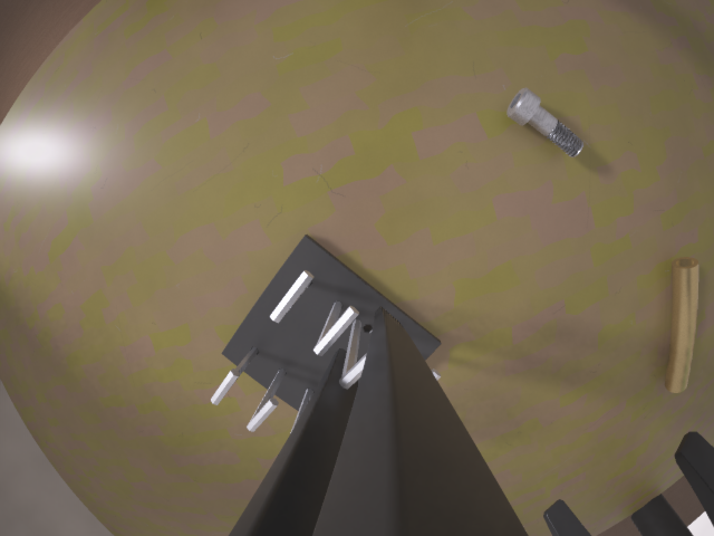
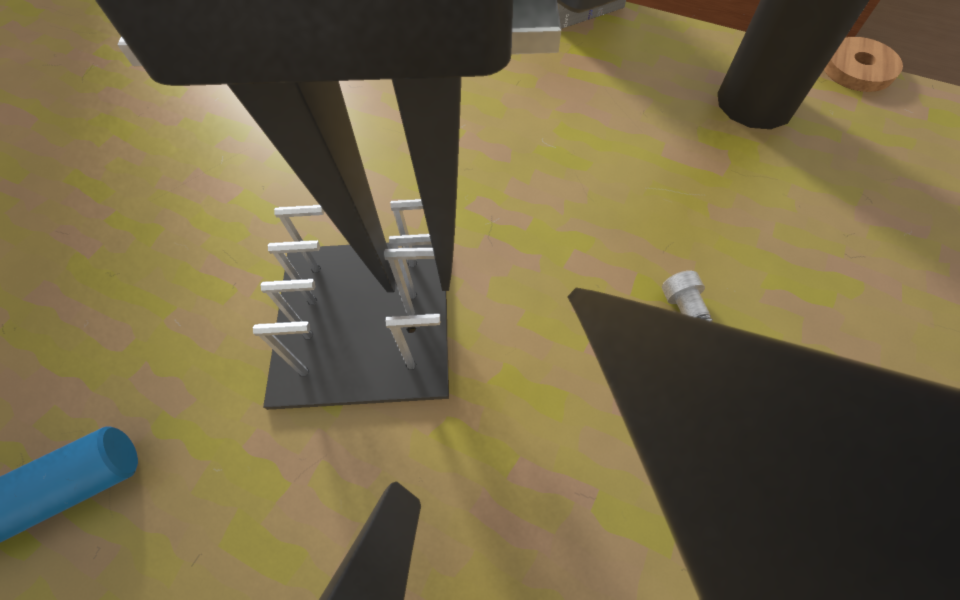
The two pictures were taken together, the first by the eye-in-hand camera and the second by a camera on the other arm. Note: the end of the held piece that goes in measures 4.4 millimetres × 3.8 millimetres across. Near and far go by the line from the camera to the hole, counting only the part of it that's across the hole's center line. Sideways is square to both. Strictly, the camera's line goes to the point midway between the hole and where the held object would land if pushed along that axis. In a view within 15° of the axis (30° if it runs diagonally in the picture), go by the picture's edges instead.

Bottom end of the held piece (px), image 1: [357, 323]
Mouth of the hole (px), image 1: [367, 328]
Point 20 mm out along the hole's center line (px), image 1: [366, 345]
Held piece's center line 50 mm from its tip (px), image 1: [348, 375]
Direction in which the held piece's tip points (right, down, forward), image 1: [0.05, -0.21, 0.98]
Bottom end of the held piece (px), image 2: [410, 313]
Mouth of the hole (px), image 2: [411, 328]
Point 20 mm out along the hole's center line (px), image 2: [404, 310]
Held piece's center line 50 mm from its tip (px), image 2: [392, 259]
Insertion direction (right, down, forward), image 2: [0.02, 0.47, 0.88]
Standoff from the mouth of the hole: 4 mm
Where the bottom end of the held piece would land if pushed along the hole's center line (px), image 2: [411, 316]
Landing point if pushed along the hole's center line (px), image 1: [357, 320]
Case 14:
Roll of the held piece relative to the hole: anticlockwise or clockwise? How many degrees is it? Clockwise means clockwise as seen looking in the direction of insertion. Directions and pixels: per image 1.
Can't tell exactly from this view: somewhere between 18° clockwise and 12° anticlockwise. A closer look or another angle would help.
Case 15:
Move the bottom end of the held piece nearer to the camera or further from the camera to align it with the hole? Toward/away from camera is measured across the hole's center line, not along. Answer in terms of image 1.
Further
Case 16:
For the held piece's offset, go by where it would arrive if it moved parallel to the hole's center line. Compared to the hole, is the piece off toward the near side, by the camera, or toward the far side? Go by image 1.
Toward the near side, 4 mm.
